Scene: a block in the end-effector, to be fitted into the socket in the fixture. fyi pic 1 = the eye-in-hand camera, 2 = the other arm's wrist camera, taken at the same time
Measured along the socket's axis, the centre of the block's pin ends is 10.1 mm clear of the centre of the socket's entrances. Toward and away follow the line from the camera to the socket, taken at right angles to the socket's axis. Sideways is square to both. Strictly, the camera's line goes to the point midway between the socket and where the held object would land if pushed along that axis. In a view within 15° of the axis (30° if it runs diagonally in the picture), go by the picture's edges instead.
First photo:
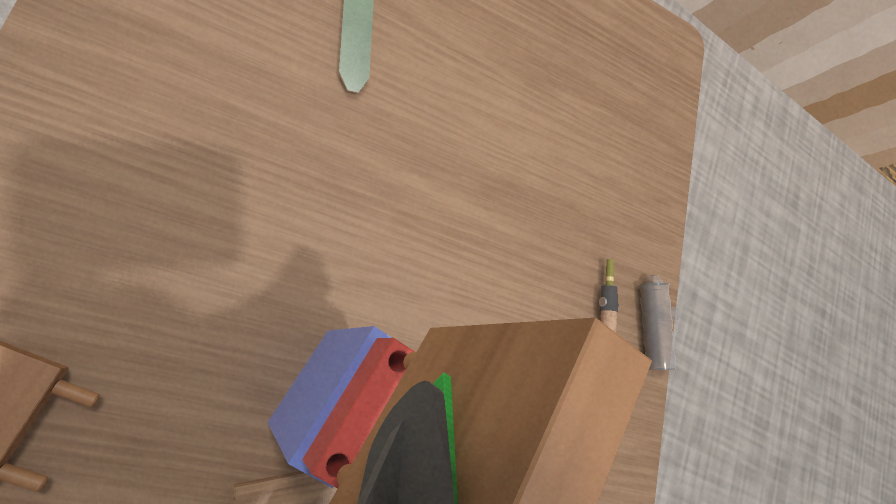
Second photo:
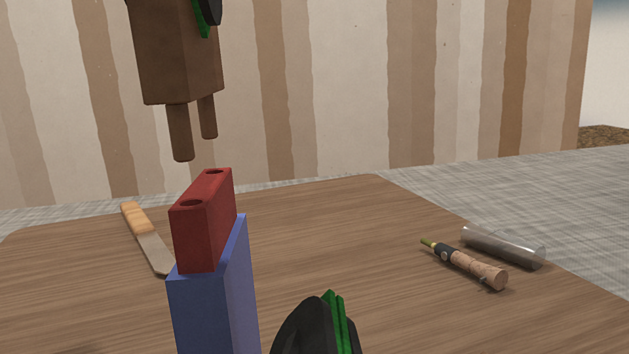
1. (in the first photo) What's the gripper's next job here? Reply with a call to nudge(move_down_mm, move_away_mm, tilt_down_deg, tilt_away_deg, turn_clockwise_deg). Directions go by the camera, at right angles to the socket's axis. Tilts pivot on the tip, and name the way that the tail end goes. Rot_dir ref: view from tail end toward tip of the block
nudge(0.2, 0.0, 0, 0, 0)

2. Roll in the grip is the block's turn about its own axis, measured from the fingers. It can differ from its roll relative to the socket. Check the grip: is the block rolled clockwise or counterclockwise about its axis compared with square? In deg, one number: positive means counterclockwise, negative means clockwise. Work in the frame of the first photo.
+1
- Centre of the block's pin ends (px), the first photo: x=381, y=416
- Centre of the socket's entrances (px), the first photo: x=369, y=411
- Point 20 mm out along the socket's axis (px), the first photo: x=394, y=423
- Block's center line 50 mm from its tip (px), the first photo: x=481, y=465
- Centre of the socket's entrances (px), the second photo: x=204, y=184
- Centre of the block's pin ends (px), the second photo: x=199, y=148
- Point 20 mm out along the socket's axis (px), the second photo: x=193, y=110
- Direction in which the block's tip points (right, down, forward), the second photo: [0.06, 0.96, 0.27]
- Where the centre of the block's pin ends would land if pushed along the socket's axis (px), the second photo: x=204, y=184
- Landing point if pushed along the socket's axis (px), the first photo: x=369, y=410
